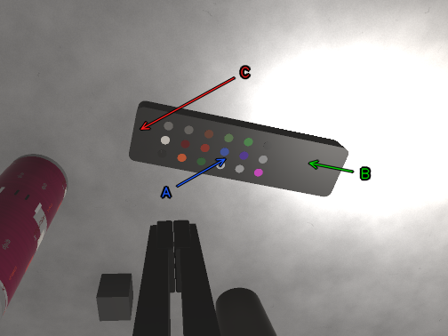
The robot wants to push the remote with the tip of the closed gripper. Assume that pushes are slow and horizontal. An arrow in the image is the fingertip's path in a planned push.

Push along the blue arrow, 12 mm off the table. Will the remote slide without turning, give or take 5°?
No.
